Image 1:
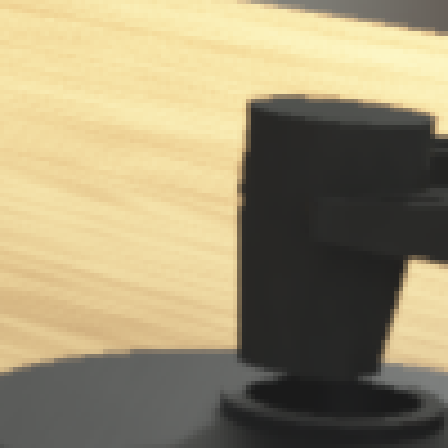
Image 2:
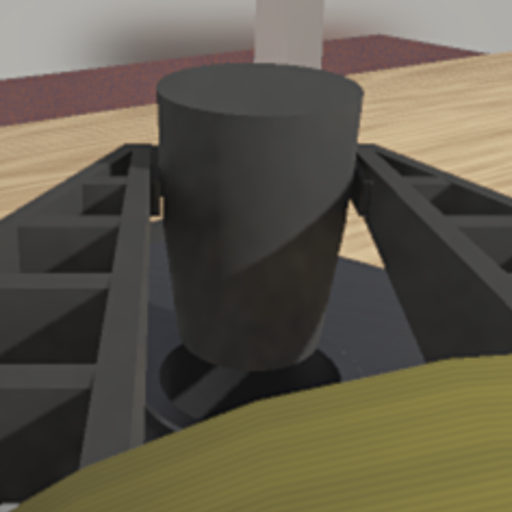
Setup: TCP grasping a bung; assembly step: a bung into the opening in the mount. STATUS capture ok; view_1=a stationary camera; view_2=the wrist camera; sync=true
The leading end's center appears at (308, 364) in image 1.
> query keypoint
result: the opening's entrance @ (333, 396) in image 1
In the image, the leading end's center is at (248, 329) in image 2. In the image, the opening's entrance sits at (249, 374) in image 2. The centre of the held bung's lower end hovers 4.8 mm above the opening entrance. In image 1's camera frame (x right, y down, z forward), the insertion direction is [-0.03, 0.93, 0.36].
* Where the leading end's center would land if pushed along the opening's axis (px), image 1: (304, 396)
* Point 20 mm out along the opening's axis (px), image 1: (347, 259)
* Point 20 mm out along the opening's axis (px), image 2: (252, 244)
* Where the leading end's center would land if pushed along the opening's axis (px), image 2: (247, 358)
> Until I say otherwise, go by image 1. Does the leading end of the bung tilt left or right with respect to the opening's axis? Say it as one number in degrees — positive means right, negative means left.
-2
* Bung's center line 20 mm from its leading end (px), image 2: (253, 202)
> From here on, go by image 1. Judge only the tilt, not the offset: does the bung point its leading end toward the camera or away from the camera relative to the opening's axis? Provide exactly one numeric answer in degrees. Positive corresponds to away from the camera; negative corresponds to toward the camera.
-1
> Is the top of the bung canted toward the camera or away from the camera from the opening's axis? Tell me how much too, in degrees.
1 degree away
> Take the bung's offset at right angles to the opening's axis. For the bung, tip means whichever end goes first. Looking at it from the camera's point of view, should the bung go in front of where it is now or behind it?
behind
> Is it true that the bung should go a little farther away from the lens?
Yes
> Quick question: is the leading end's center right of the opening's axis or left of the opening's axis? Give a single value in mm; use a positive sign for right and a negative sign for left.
-4.0
